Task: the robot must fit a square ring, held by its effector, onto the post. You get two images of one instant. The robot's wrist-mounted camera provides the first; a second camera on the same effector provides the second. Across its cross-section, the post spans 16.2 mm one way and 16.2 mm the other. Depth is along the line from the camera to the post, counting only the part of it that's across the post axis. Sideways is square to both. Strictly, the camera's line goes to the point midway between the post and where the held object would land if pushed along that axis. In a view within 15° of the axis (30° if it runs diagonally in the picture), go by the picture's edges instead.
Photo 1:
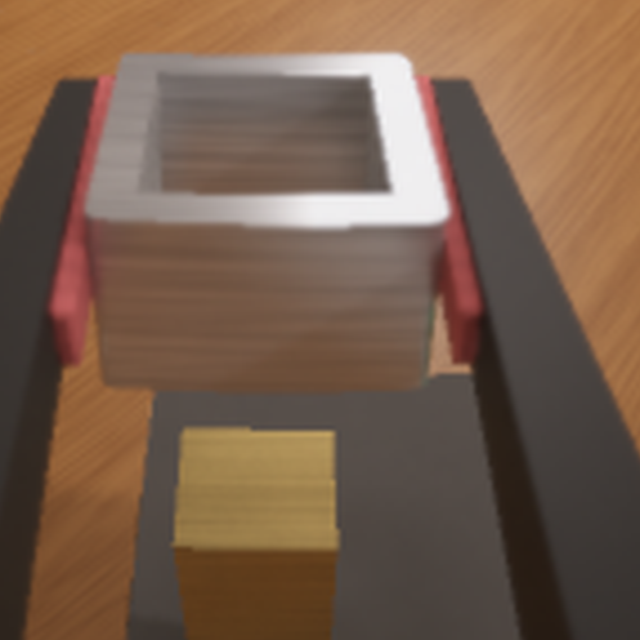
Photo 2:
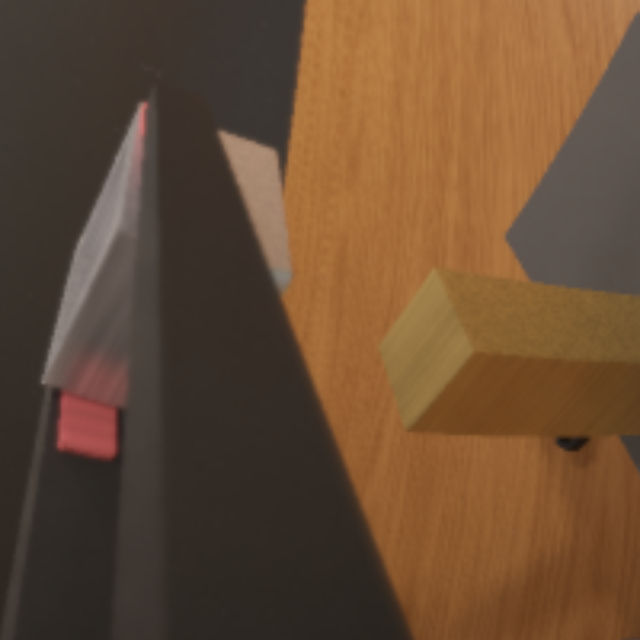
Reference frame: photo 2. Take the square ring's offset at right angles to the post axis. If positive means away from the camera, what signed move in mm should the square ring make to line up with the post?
-3.0 mm
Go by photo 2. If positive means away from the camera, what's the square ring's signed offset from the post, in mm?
+3.0 mm
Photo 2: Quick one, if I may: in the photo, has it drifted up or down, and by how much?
Up, 4.0 mm
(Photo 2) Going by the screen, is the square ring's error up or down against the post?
The error is up on the screen.
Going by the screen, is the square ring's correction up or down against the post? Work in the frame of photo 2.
The correction is down on the screen.
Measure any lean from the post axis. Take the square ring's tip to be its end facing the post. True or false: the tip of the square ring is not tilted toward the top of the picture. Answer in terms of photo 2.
True
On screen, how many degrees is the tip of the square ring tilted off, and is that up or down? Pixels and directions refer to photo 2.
5°, down
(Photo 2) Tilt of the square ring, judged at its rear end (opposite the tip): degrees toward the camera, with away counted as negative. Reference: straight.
-4°
